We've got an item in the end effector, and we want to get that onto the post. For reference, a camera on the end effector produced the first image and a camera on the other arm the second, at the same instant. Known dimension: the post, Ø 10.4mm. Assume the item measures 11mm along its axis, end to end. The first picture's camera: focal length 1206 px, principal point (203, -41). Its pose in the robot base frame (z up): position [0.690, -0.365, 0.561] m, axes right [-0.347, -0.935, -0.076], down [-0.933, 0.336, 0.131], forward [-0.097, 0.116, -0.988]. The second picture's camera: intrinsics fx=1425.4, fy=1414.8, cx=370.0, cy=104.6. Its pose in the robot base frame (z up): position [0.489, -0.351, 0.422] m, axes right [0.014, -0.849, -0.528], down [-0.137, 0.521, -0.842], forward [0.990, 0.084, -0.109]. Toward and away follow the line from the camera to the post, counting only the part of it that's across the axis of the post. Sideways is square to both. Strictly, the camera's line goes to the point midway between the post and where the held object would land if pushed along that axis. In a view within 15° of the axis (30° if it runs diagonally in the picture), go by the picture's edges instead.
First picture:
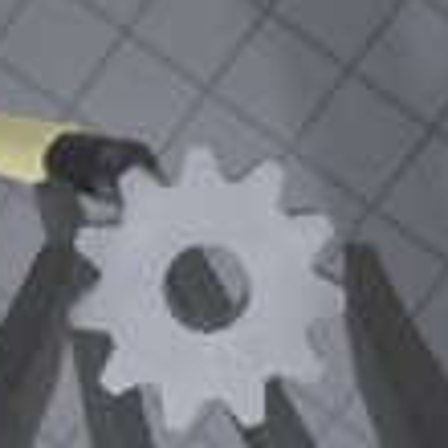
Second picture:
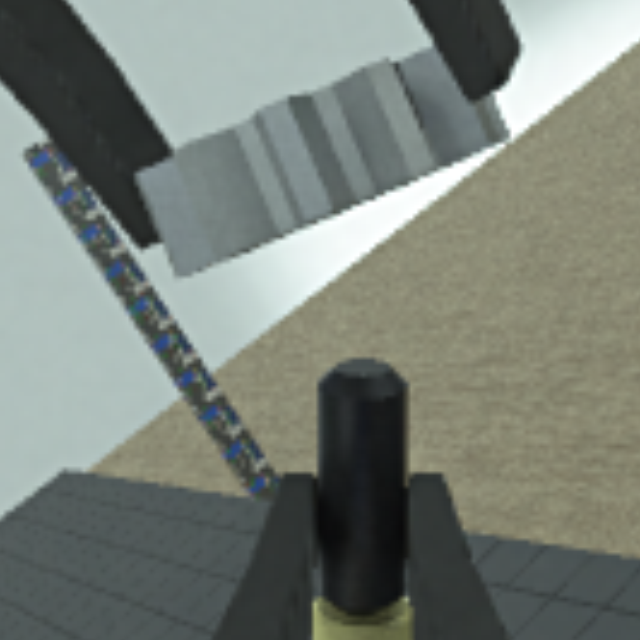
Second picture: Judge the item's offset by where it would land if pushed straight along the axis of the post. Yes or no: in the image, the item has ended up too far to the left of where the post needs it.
Yes
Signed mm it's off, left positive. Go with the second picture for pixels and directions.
1.8 mm
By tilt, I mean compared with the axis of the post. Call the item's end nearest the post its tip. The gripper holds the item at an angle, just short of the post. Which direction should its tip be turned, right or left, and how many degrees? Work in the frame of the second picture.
Left, 23 degrees
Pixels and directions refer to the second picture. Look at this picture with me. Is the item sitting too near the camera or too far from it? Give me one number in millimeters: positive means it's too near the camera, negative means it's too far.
+12.5 mm
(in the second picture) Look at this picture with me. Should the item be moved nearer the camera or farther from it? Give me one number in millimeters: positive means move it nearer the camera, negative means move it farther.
-12.5 mm
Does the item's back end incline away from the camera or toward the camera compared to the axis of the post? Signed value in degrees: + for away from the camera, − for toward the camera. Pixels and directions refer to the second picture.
13
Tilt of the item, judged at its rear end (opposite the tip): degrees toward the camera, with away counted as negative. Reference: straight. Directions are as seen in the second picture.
-13°
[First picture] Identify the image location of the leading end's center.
(207, 274)
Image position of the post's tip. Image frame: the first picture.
(129, 175)
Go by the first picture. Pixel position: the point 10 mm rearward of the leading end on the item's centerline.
(207, 286)
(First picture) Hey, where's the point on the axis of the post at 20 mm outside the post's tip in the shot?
(182, 188)
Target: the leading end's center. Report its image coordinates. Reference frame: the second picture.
(345, 209)
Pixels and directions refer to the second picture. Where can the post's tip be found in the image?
(362, 367)
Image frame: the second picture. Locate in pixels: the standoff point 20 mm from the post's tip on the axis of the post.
(362, 194)
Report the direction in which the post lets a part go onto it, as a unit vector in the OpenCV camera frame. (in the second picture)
[0.00, 0.99, 0.14]
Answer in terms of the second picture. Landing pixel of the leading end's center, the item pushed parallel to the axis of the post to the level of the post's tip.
(346, 405)
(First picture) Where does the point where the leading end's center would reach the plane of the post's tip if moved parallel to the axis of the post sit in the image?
(149, 252)
